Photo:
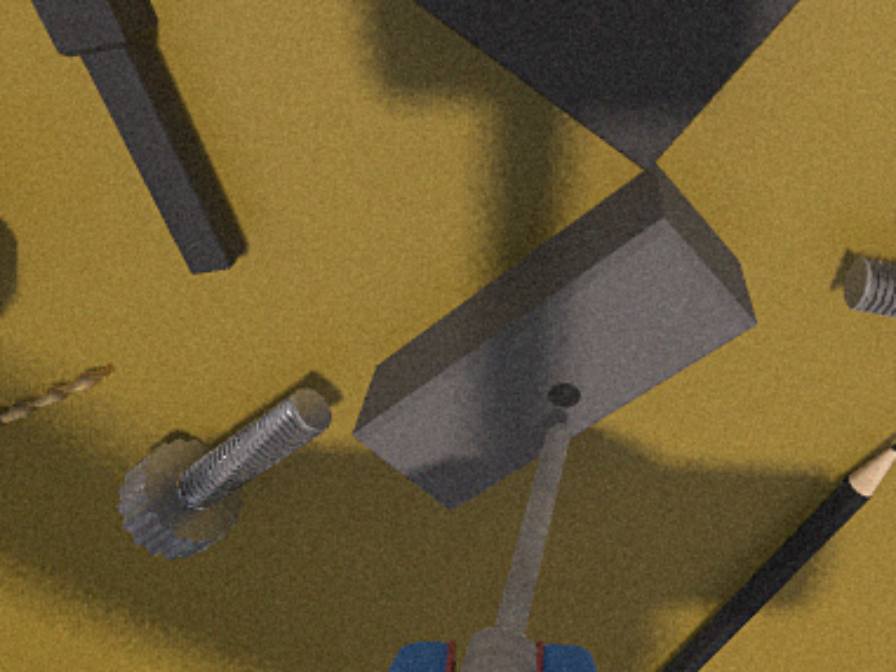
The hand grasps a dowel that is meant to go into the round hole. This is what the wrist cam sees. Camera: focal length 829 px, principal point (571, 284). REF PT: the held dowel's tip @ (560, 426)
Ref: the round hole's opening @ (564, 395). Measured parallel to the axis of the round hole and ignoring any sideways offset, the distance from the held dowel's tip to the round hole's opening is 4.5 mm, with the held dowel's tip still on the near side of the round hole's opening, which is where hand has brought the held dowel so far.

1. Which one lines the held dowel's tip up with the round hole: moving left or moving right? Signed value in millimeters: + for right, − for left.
0.4
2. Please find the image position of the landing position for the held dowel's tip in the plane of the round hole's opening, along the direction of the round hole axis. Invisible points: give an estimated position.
(561, 409)
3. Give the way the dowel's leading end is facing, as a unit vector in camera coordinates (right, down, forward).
[0.15, -0.51, 0.84]
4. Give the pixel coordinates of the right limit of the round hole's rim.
(580, 396)
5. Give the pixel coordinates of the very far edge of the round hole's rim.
(563, 407)
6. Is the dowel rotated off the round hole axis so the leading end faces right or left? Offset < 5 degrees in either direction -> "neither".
right
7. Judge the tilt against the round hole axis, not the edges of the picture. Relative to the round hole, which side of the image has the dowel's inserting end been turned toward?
Right
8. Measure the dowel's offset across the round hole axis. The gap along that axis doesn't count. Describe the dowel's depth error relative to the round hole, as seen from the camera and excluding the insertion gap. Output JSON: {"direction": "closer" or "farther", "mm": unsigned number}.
{"direction": "farther", "mm": 3.3}
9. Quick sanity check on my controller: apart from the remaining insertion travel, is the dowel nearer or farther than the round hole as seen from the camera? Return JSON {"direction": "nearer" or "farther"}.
{"direction": "farther"}
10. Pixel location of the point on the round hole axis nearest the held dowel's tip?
(563, 412)
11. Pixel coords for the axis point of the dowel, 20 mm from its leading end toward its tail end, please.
(539, 510)
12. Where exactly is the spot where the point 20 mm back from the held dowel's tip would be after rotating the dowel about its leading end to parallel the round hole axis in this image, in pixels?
(556, 513)
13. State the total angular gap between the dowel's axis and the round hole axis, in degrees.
8
